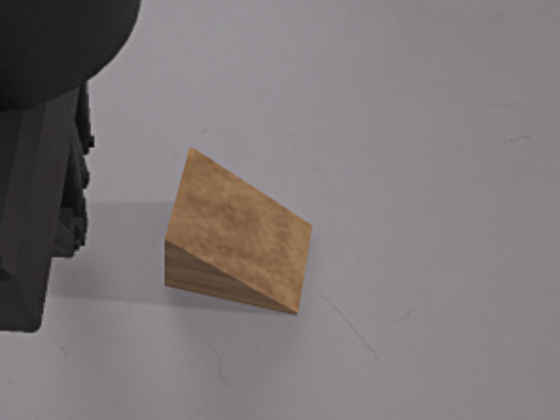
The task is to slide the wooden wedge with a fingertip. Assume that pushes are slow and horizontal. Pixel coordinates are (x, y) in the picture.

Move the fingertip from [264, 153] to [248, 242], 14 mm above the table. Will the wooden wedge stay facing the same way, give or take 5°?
No
